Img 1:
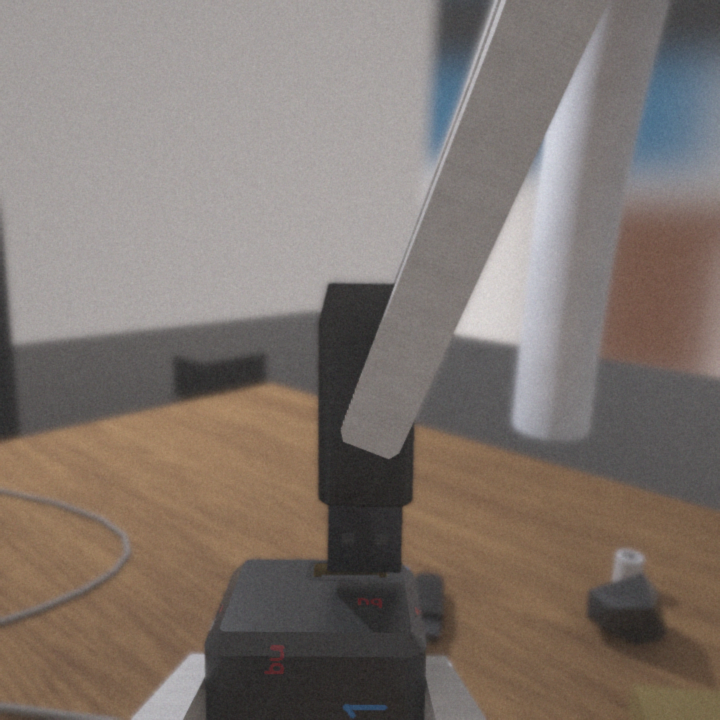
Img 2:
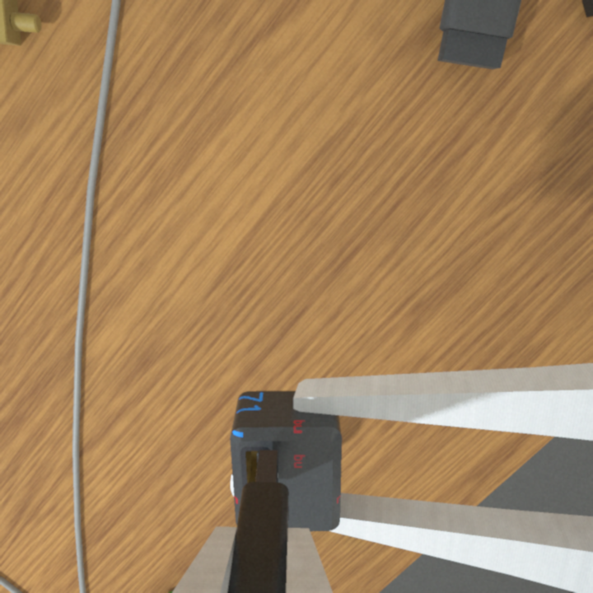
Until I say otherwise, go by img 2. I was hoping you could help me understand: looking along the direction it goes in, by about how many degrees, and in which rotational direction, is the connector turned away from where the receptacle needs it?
2° clockwise

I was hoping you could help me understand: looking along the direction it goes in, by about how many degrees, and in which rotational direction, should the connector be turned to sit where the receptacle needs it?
2° counterclockwise

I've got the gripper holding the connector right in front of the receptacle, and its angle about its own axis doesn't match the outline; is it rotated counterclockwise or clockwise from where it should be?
It's rotated 2° clockwise from where it should be.

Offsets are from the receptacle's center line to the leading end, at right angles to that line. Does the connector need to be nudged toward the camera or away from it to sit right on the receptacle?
Away from it

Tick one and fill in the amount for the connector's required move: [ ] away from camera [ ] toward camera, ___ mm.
Away from camera, 3 mm

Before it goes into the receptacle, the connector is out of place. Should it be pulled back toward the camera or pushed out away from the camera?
Pushed out

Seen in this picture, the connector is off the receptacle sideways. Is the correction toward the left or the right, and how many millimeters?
Toward the left, 3 mm
